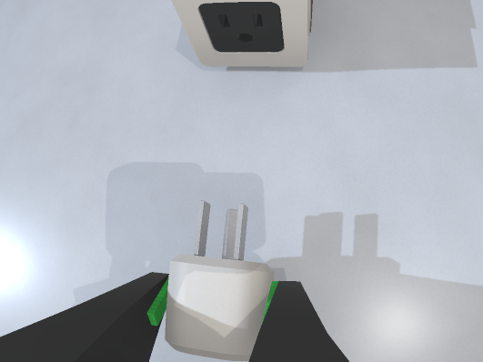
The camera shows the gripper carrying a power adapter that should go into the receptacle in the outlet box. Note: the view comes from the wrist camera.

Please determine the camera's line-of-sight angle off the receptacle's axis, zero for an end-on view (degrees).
54

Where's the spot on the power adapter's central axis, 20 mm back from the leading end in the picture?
(222, 268)

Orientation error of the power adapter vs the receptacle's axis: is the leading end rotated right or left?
Right

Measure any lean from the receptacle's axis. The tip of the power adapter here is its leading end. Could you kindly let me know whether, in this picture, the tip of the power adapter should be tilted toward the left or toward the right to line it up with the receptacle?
The tip should be tilted toward the left.

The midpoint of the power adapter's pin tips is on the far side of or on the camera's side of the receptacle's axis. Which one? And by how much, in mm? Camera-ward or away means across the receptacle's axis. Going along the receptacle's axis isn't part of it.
4.3 mm to the far side

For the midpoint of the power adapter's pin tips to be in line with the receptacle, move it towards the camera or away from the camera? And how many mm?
4.3 mm towards

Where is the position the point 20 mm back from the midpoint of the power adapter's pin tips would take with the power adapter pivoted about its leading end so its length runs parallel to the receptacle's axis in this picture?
(225, 268)

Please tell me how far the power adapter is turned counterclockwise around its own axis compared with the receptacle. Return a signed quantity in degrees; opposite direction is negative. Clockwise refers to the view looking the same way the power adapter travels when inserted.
3

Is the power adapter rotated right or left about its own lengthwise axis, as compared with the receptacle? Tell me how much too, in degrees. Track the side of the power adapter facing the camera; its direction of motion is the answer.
3° left

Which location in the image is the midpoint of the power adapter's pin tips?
(228, 206)

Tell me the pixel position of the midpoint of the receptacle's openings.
(243, 29)

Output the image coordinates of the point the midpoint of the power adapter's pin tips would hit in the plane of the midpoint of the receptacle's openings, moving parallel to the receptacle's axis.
(248, 37)
